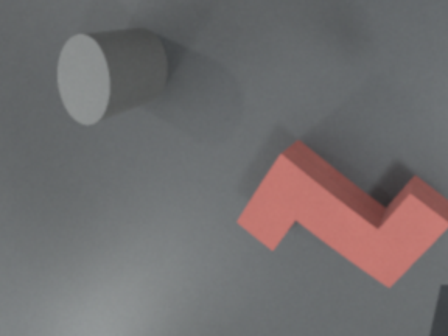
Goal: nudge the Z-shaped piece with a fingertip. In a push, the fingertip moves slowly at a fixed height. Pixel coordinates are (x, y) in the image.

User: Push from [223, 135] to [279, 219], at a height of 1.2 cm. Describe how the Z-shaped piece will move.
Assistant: It slides, and turns counterclockwise by about 20° (seen from above).
